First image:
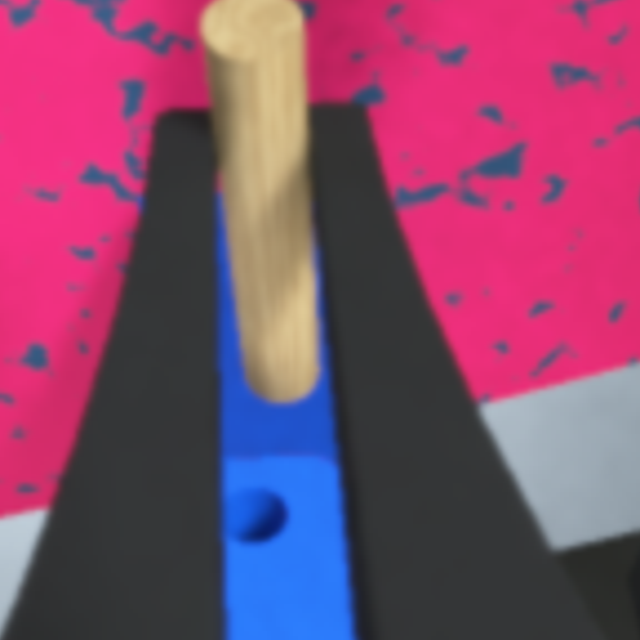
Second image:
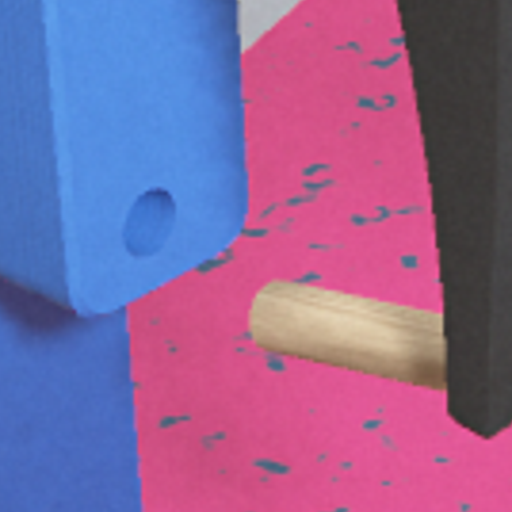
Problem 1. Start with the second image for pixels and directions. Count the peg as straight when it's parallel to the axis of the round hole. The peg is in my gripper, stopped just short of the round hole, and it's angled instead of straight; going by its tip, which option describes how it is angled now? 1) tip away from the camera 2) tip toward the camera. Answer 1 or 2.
1
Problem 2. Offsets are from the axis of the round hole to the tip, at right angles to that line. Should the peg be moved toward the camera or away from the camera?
away from the camera
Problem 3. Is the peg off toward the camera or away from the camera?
toward the camera
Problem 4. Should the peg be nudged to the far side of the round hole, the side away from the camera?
Yes
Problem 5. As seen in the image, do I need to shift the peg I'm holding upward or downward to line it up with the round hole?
upward
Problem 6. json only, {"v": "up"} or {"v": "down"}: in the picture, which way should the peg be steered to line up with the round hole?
{"v": "up"}
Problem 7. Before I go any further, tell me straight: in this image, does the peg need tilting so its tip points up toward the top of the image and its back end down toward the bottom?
Yes
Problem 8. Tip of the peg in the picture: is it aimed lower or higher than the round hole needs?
lower
